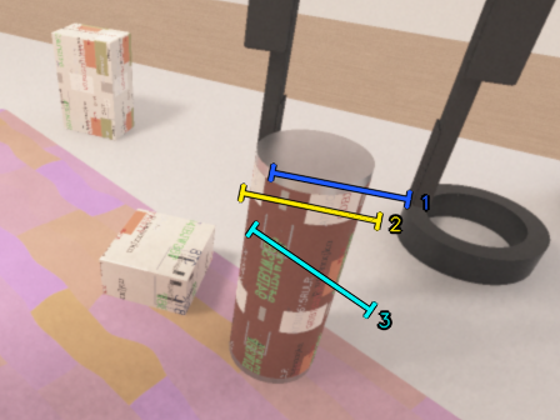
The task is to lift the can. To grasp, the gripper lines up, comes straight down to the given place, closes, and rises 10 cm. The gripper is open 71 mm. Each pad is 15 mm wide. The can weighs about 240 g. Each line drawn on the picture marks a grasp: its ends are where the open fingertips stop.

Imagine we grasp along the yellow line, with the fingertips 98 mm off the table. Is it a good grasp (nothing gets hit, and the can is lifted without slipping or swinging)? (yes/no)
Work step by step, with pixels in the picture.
Open fingertips: [242, 192] and [378, 221]
Way in: clear.
The fingers overlap it by 36 mm from their tips.
Width at the pads: 50 mm
Once gripped, the pads press on it about 20° from head-on.
Weight: about 240 g
Center of mass: [289, 268], 14 mm horizontally from the middle of where it's gripped
The pads can hold that.
Answer: yes
